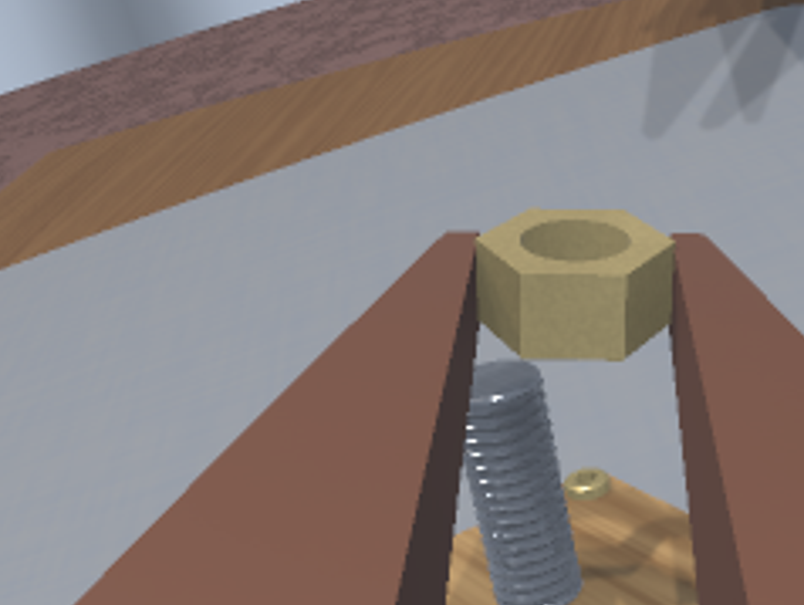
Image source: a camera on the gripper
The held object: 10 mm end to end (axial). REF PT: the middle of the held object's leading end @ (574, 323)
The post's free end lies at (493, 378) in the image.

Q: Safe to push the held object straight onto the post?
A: No. Swing the held object's rear end 10° left and 5° away from the camera, pivoting on its leading end. Move the held object 11 mm left and 9 mm away from the camera. Then slide it straight on.
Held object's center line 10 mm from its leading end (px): (575, 241)
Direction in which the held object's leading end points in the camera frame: [-0.01, 0.91, 0.42]
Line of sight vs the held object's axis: 65°
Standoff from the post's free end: 8 mm
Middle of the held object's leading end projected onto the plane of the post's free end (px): (586, 389)
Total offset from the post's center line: 14 mm
